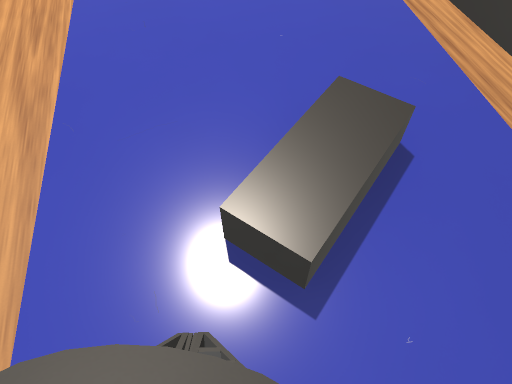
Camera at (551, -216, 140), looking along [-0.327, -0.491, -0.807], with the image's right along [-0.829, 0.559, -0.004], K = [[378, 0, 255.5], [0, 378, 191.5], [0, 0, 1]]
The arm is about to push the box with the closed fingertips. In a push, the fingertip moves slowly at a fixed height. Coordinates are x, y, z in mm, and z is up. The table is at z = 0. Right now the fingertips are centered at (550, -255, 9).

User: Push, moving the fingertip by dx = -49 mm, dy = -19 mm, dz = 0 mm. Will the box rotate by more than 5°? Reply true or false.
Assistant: false

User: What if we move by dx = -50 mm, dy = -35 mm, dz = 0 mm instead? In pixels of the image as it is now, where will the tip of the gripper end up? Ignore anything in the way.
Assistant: (259, 201)
